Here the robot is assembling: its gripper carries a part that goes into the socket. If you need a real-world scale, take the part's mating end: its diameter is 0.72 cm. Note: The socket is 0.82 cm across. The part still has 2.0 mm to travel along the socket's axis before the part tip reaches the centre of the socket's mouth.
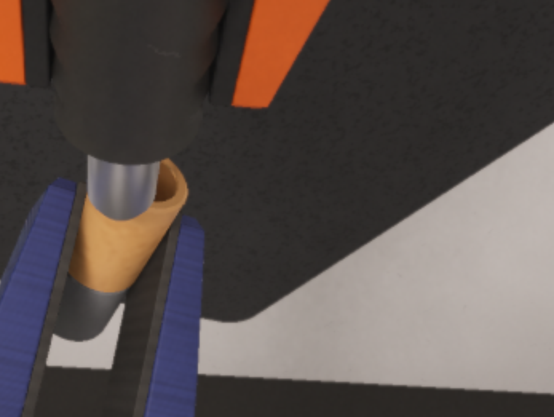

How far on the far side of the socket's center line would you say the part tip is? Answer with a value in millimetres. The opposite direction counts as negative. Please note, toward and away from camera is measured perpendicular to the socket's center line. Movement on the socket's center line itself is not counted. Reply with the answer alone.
-8.8

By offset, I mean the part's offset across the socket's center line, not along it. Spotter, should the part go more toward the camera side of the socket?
No

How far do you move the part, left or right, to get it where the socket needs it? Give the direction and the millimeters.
1.0 mm right

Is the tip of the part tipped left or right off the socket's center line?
Right

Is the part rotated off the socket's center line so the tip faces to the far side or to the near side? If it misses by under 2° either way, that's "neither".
Far side

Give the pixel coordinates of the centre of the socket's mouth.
x=145, y=175

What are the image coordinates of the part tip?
x=120, y=202

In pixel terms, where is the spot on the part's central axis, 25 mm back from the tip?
x=135, y=20

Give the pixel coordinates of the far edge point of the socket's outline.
x=155, y=156

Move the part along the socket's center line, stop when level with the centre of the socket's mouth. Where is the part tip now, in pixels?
x=113, y=214
